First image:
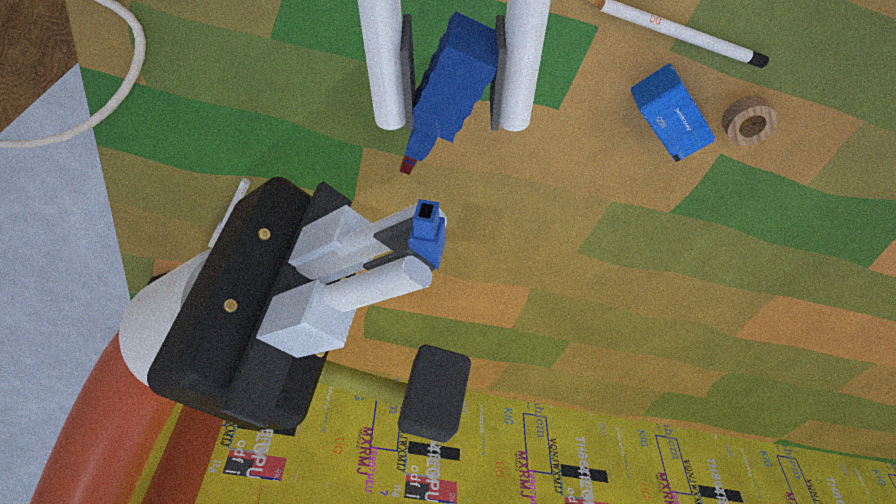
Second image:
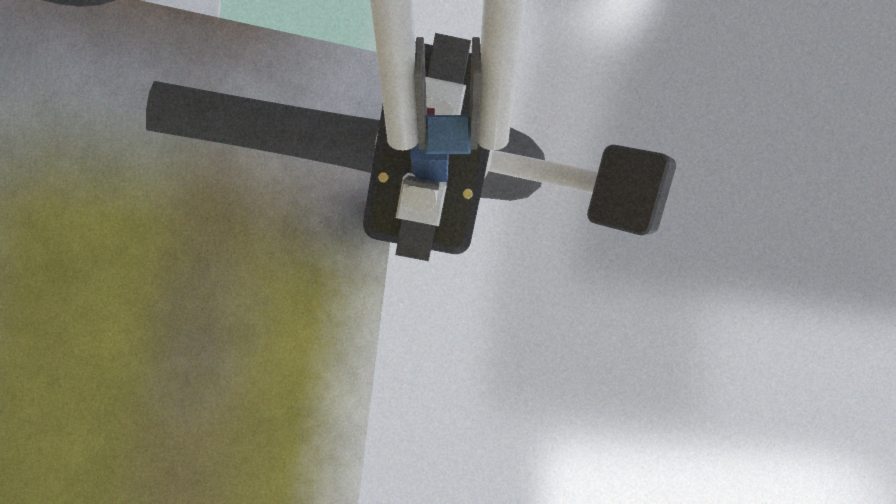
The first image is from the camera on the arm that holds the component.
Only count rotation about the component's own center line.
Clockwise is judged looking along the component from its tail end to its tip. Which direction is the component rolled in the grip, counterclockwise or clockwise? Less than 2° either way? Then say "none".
clockwise

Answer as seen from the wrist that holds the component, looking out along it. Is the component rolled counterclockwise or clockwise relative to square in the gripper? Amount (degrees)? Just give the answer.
10° clockwise

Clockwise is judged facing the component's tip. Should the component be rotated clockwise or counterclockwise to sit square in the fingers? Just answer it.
clockwise

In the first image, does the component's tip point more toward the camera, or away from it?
away
